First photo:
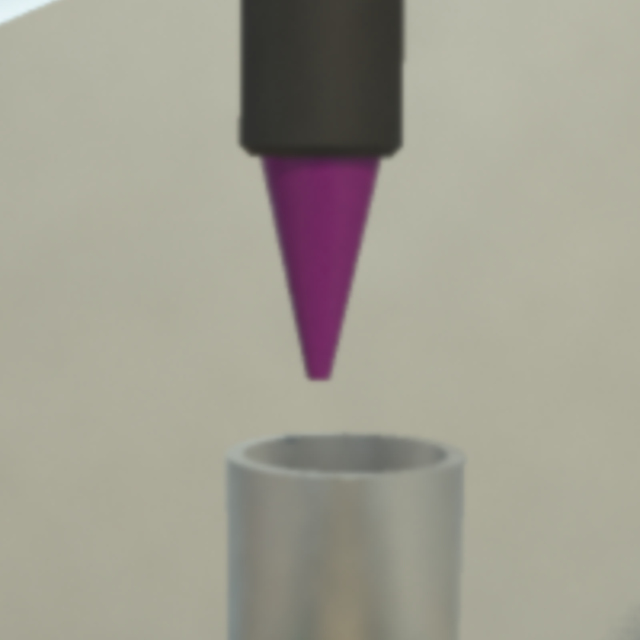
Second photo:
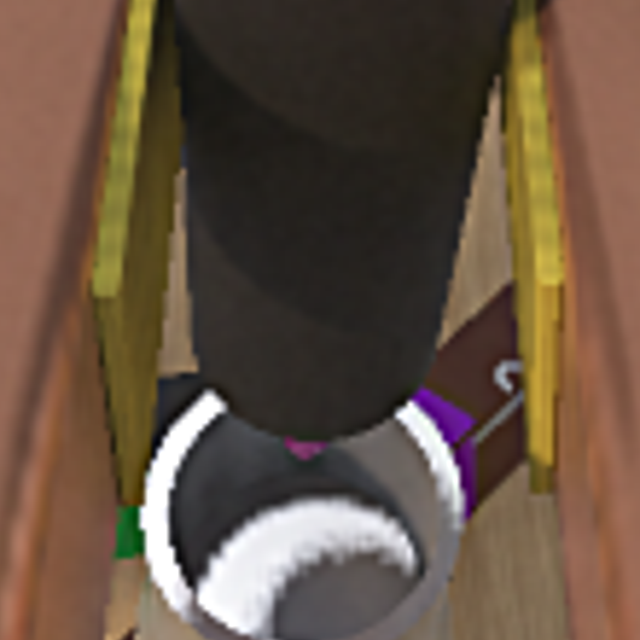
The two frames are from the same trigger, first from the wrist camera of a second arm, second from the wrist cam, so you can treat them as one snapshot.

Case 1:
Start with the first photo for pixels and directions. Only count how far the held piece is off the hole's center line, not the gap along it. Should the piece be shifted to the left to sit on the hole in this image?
No
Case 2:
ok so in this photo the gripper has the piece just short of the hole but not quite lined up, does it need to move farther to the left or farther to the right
farther to the right
